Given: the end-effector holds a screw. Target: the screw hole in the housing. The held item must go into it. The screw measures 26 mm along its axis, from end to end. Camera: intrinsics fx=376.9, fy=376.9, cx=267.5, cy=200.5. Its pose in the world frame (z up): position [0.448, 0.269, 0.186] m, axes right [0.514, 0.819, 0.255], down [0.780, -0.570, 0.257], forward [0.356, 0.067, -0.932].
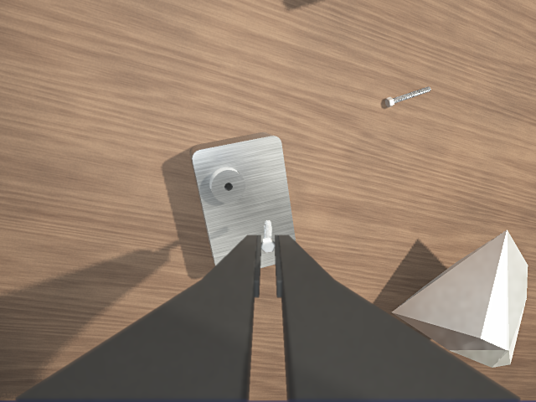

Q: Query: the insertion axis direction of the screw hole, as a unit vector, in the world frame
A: [0.00, 0.00, -1.00]
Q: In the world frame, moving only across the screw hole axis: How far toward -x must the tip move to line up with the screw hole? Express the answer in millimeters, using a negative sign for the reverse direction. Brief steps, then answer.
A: Move to the right ≈ -13.9 mm, along [0.53, 0.85, 0.00]
Move toward the bottom of the picture ≈ -13.1 mm, along [0.85, -0.53, 0.00]
x: -13.9 × 0.53 + -13.1 × 0.85 = -18.5 mm
=> 18.5
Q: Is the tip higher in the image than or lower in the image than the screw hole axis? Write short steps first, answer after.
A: Tip at (267, 223), screw hole at (228, 186)
Gap along the axis ≈ 14.9 mm
Pushed straight in, it lands at (259, 213)
Its miss has a component of 28.4 px toward the bottom of the picture
Scale that way ≈ 2.16 px/mm
Offset = 28.4 / 2.16 = 13.1 mm
=> Lower
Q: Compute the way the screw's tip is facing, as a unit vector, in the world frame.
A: [0.14, 0.22, -0.97]
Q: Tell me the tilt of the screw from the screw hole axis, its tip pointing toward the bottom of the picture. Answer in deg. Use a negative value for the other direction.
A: 0
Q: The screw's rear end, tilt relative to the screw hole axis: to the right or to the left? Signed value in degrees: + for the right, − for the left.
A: -15
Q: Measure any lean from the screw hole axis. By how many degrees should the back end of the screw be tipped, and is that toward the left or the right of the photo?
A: 15°, toward the right.
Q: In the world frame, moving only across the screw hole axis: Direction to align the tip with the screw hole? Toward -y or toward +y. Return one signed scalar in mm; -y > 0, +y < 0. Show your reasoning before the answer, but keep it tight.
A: Move to the right ≈ -13.9 mm, along [0.53, 0.85, 0.00]
Move toward the bottom of the picture ≈ -13.1 mm, along [0.85, -0.53, 0.00]
y: -13.9 × 0.85 + -13.1 × -0.53 = -4.9 mm
=> 4.9
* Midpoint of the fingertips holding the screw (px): (268, 241)
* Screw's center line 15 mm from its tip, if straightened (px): (277, 235)
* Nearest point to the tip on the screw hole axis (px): (234, 195)
